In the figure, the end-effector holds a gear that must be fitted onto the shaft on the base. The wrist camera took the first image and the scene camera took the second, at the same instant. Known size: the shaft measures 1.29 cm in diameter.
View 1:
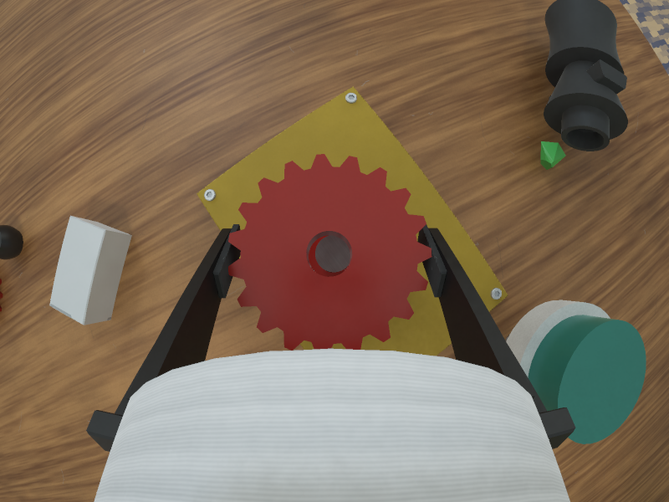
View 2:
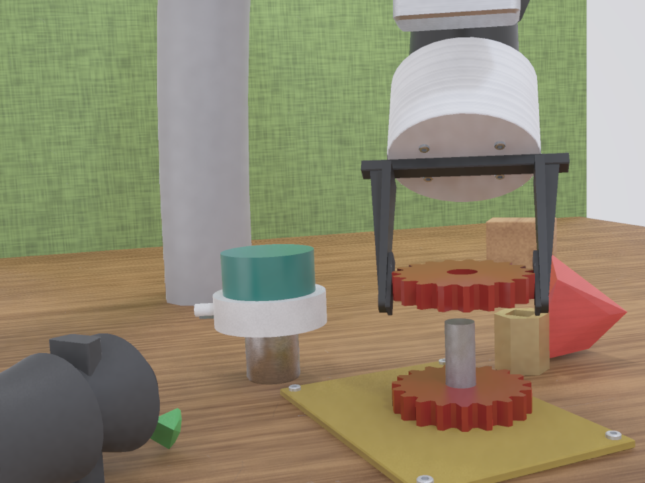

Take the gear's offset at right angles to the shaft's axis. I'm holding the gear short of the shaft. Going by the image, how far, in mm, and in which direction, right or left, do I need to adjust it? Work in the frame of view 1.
1 mm, right
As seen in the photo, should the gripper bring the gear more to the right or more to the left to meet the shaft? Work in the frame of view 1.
It should bring it more to the right.
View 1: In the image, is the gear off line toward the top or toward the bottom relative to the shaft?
Toward the bottom
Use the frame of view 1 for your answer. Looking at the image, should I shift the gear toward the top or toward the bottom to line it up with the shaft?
Shift it toward the top of the image.
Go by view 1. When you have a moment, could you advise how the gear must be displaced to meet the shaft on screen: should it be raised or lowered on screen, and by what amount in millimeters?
Raised, 1 mm
